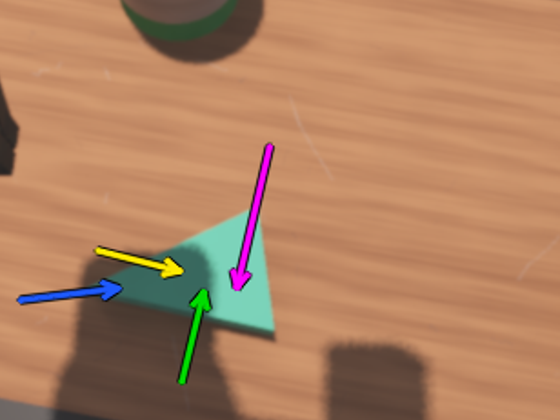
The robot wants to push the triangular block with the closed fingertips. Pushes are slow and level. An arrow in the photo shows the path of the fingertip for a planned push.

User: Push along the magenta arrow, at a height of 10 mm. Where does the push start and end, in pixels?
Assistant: From [269, 146] to [237, 287]

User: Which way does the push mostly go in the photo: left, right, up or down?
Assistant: down

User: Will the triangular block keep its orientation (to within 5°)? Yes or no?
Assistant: No
